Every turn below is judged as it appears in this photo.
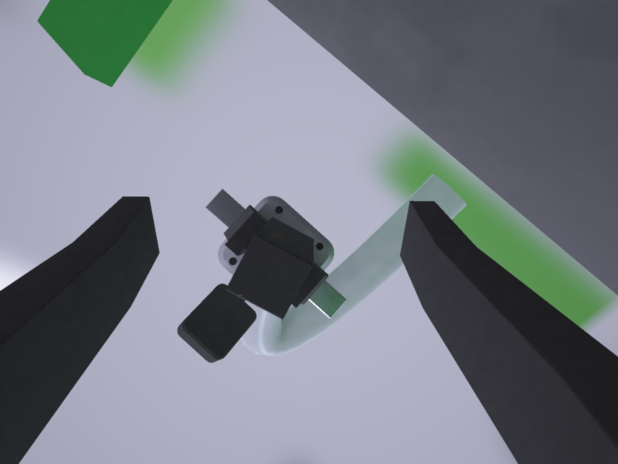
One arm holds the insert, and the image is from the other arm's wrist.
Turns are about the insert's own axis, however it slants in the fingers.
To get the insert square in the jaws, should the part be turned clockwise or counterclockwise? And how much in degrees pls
Clockwise, 13°
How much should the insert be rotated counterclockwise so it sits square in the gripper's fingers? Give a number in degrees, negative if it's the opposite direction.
-13
